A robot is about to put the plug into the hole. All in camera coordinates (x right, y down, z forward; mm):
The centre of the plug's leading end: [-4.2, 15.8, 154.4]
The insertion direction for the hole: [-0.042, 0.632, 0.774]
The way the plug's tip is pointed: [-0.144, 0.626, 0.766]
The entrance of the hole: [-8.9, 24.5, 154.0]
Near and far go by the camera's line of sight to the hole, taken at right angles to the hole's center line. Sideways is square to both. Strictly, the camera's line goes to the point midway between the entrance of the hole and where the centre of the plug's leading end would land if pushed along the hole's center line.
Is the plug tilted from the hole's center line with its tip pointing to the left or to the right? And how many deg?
Left, 6°
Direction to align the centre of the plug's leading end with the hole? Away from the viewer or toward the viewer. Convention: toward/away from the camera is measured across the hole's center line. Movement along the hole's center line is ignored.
Toward
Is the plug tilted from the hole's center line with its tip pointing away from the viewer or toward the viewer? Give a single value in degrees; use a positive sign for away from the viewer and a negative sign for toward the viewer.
0
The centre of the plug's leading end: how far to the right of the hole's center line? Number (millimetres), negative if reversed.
5
